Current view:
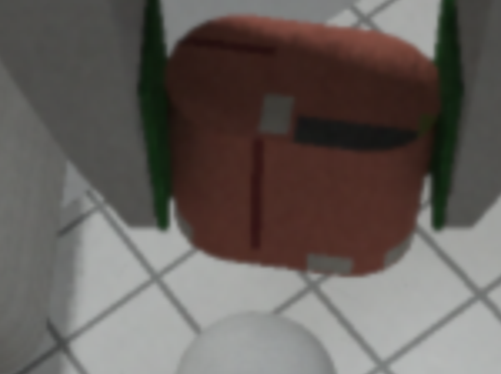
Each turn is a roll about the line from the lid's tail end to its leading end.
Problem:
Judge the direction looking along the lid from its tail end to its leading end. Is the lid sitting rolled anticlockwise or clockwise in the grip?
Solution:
Clockwise
